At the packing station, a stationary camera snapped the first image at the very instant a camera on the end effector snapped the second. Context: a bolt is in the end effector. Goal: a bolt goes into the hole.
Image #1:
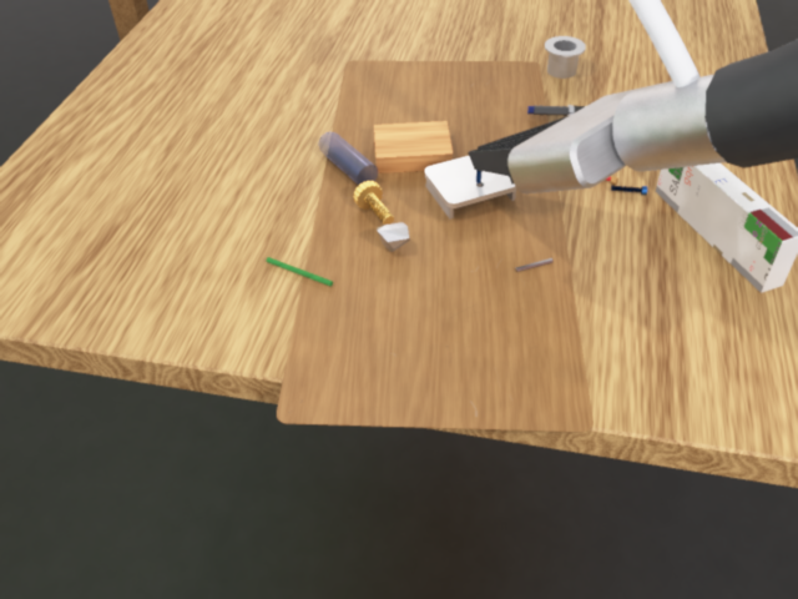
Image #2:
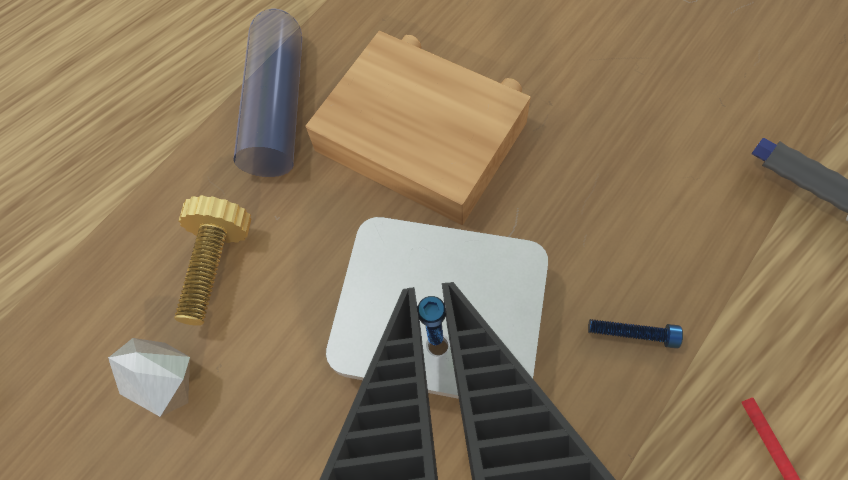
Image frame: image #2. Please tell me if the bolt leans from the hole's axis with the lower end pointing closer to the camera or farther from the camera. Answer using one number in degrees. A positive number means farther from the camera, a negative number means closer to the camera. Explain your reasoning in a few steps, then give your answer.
If it were straight, the bolt would be seen about 16° from end-on
It's seen about 15° from end-on
Its back end leans 16 - 15 = 1° closer to the camera, so its lower end points farther from the camera
Answer: +1
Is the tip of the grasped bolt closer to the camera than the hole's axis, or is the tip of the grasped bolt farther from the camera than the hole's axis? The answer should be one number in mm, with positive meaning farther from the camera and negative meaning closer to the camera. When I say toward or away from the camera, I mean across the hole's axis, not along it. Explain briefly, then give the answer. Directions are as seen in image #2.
Image #2: lower end at (435, 337), hole at (438, 344)
Image #1: lower end at (478, 181), hole at (480, 184)
Let g be the gap along the axis, d the offset away from image #2's camera, and s the offset to the right in image #2
s ≈ -0.5 mm
In image #2 it looks 2.2 mm out along the axis: 0.26 g + 0.97 d = 2.2
In image #1 it looks 2.2 mm out along the axis: 0.8 g + 0.41 d + 0.44 s = 2.2
Solving: g = 2.2 mm, d = 1.7 mm
Answer: +1.7
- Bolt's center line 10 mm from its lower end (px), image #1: (479, 171)
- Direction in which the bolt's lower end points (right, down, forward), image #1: [0.02, 0.70, 0.71]
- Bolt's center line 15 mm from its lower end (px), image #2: (433, 324)
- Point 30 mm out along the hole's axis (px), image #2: (434, 316)
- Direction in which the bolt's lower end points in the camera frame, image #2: [0.06, 0.40, 0.91]
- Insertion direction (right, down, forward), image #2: [0.05, 0.41, 0.91]
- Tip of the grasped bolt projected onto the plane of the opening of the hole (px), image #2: (435, 339)
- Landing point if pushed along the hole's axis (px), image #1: (478, 183)
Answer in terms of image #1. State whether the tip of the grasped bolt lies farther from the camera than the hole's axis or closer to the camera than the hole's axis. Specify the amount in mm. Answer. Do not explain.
0.8 mm farther
